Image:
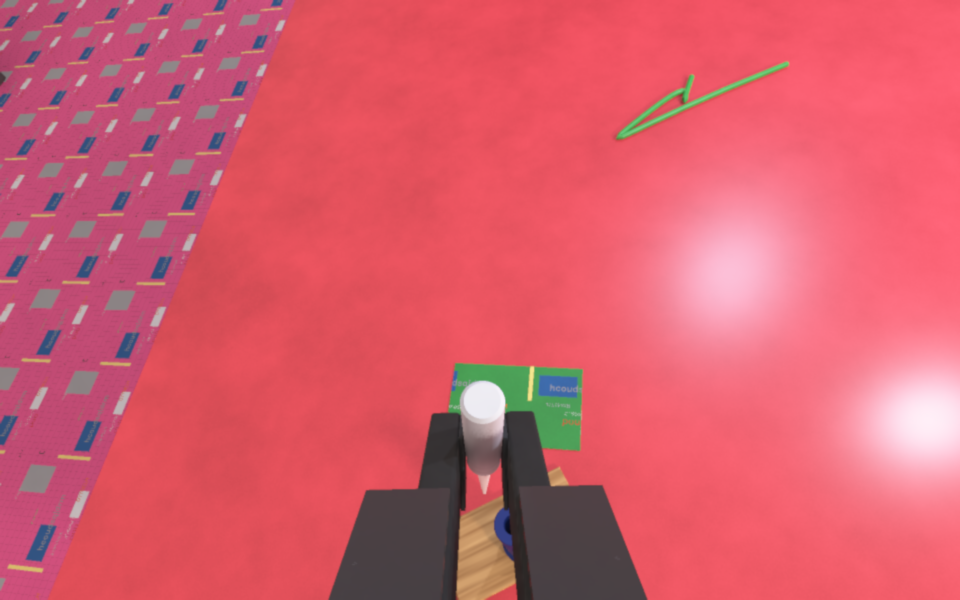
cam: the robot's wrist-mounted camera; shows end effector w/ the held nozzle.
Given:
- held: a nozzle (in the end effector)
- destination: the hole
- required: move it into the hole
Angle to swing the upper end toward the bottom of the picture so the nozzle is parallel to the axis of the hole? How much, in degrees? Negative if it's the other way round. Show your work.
Bottom at (484, 492)
50 mm back along its center line: (483, 460)
If it were straight, that would be at (463, 459)
The difference has a component of 1.3 px toward the bottom of the picture
At about 3.02 px/mm, that's 1.3 / 3.02 = 0.4 mm
Its upper end leans asin(0.4 / 50) = 0° that way
Answer: 0
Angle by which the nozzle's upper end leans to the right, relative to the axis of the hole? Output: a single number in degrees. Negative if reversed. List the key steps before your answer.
Bottom at (484, 492)
50 mm back along its center line: (483, 460)
If it were straight, that would be at (463, 459)
The difference has a component of 20.5 px to the right
At about 2.98 px/mm, that's 20.5 / 2.98 = 6.9 mm
Its upper end leans asin(6.9 / 50) = 8° that way, so its bottom points to the left
Answer: 8
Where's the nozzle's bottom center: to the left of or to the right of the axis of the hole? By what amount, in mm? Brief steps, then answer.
Bottom at (484, 492), hole at (513, 524)
Gap along the axis ≈ 54.7 mm
Pushed straight in, it lands at (500, 516)
Its miss has a component of 12.6 px to the left
Scale that way ≈ 2.06 px/mm
Offset = 12.6 / 2.06 = 6.1 mm
Answer: Left, 6.1 mm
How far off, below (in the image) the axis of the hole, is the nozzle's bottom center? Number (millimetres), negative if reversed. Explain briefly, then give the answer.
Bottom at (484, 492), hole at (513, 524)
Gap along the axis ≈ 54.7 mm
Pushed straight in, it lands at (500, 516)
Its miss has a component of 8.3 px toward the top of the picture
Scale that way ≈ 2.18 px/mm
Offset = 8.3 / 2.18 = 3.8 mm
Answer: -3.8
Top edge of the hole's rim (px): (512, 514)
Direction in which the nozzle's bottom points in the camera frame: [0.01, 0.49, 0.87]
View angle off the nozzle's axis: 12°
